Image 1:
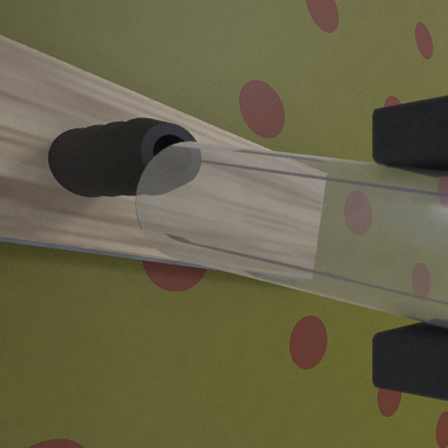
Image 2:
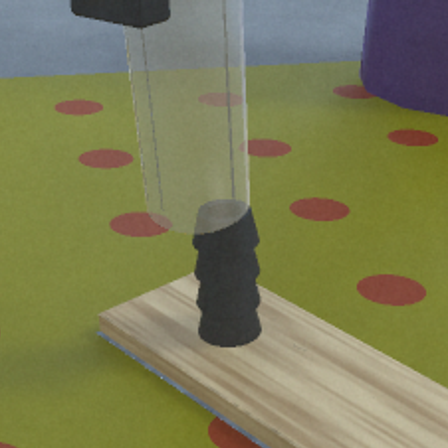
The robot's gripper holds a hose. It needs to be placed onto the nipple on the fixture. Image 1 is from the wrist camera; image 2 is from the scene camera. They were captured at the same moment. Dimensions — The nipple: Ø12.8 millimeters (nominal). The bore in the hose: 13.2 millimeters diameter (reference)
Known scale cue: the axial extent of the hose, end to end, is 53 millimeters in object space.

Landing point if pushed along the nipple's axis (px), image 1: (175, 201)
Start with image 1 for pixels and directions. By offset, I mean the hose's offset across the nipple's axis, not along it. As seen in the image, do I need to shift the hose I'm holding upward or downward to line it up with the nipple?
upward
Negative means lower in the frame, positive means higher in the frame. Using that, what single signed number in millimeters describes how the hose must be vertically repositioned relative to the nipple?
+7 mm
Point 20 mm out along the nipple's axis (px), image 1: (258, 146)
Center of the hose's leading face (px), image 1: (191, 201)
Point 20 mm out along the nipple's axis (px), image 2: (220, 104)
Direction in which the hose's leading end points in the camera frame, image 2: [0.05, 0.65, 0.76]
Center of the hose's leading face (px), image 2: (198, 203)
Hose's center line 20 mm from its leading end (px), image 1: (291, 219)
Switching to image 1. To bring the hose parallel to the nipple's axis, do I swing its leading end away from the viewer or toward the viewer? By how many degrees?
4° away
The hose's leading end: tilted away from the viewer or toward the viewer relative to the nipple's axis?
Toward
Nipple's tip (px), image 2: (224, 210)
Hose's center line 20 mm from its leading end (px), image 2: (189, 101)
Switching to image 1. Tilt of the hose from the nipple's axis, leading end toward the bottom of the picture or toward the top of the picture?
Up
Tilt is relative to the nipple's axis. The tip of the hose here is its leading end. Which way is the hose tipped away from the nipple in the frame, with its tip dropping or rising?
rising
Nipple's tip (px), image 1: (172, 154)
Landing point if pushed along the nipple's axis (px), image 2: (199, 226)
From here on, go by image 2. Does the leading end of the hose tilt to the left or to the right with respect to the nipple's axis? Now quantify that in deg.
1° right
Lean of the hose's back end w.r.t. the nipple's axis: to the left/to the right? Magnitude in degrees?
1° left
